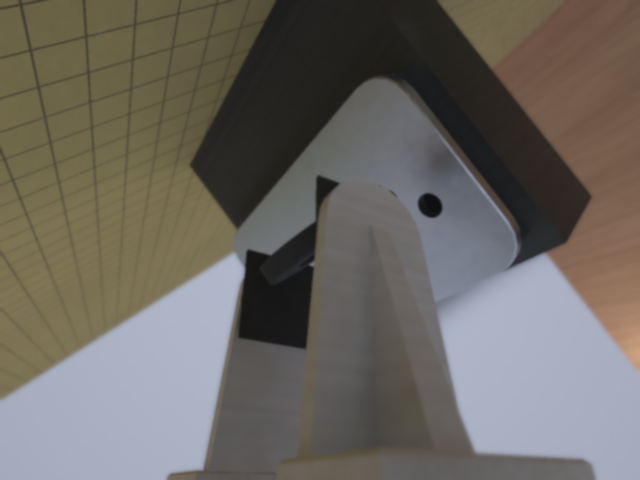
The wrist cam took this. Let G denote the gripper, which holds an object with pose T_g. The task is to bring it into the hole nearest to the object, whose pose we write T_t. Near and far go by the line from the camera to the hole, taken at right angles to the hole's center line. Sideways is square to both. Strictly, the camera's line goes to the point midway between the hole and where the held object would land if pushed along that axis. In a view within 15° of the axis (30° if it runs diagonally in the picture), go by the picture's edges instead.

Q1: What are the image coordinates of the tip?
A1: (387, 202)

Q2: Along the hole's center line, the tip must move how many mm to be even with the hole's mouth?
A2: 11.8 mm

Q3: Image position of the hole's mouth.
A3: (429, 205)

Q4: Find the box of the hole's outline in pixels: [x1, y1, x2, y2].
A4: [417, 193, 442, 218]

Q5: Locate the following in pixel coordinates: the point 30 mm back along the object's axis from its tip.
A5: (299, 251)

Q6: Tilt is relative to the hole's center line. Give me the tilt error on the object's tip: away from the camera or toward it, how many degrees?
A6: Away from the camera, 4°

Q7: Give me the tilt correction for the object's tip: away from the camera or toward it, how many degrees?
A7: Toward the camera, 4°

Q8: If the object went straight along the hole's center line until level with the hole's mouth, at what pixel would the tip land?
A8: (413, 183)

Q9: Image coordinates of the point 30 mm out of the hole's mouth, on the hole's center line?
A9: (359, 264)

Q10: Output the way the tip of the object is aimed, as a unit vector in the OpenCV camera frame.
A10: [0.61, -0.34, 0.72]

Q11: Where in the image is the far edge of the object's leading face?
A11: (379, 209)
